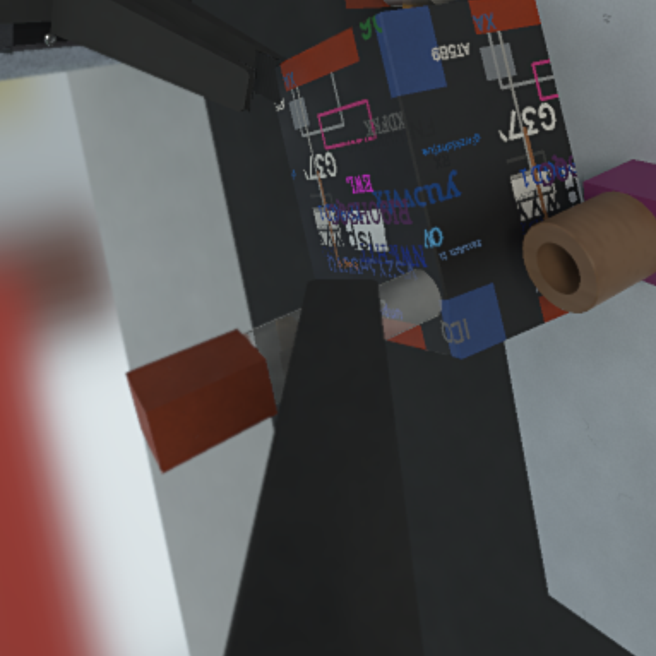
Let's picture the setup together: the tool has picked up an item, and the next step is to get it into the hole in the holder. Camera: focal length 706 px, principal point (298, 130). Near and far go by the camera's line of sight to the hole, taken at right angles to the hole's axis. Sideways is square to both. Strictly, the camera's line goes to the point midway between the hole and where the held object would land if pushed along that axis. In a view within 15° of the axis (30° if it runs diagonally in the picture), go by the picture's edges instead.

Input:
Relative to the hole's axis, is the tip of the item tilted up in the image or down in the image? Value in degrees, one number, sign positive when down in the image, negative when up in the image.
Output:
1
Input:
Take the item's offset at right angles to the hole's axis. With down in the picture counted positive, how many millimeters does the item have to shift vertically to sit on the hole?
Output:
8.3 mm
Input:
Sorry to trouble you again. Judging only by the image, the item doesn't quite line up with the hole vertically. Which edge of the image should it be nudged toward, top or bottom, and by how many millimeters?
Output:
Bottom, 8.3 mm
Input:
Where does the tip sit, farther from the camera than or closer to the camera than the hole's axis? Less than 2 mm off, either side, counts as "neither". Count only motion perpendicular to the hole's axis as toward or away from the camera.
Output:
Farther
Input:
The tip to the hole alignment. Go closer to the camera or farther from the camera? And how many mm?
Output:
Closer, 7.8 mm
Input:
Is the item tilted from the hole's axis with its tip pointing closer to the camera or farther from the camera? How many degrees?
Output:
Closer, 1°
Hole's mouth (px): (557, 268)
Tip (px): (426, 292)
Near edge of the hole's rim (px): (574, 260)
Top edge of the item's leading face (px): (416, 270)
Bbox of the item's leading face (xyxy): [412, 269, 441, 314]
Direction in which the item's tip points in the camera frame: [0.87, -0.27, 0.40]
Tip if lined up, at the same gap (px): (460, 318)
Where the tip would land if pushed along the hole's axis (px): (521, 246)
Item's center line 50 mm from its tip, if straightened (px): (231, 386)
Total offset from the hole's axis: 11.4 mm
